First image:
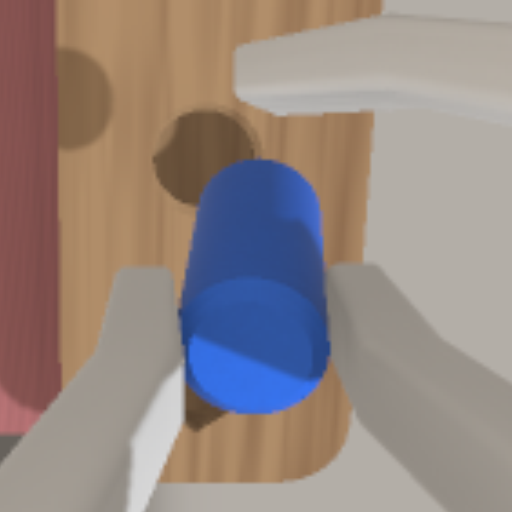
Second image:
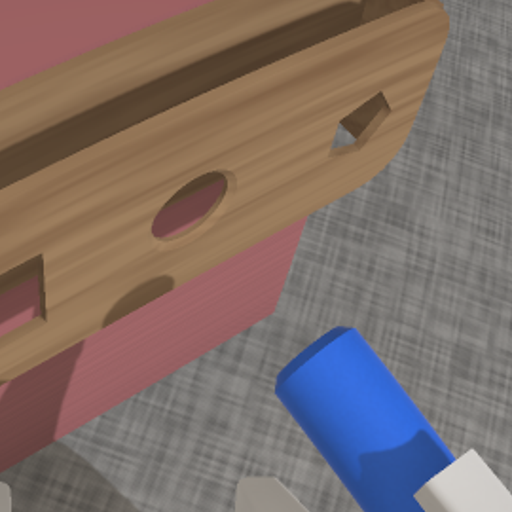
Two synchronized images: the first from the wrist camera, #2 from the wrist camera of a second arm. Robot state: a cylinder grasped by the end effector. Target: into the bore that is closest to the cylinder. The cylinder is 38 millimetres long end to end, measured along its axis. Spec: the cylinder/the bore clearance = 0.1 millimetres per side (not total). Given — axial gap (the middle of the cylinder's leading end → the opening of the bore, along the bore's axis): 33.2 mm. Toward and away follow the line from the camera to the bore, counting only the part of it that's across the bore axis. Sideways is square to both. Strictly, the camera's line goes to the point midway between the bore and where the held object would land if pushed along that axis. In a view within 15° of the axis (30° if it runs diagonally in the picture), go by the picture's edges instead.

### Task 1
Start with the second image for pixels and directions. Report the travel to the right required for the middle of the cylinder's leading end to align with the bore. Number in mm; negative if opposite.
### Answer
0.7

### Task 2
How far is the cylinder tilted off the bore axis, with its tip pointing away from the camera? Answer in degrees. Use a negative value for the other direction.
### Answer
-9

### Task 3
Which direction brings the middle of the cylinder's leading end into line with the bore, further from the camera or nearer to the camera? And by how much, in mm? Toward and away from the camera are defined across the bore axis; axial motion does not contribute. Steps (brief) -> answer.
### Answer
The second image: tip at (308, 352), bore at (193, 211)
The first image: tip at (258, 211), bore at (204, 160)
Let g be the gap along the axis, d the offset away from the second image's camera, and s the offset to the right in the second image
s ≈ -0.7 mm
In the second image it looks 27.3 mm out along the axis: 0.9 g + 0.44 d = 27.3
In the first image it looks 5.2 mm across the axis (right is positive): -0.98 d + 0.22 s = 5.2
Solving: g = 33.0 mm, d = -5.5 mm
=> 5.5 mm further
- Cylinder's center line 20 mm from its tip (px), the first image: (255, 277)
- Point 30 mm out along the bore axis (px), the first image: (222, 226)
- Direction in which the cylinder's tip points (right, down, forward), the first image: [0.13, -0.37, 0.92]
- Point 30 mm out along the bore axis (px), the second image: (305, 341)
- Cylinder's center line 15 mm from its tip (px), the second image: (368, 430)
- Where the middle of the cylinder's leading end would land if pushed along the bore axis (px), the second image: (180, 203)
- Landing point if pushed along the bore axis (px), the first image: (232, 141)
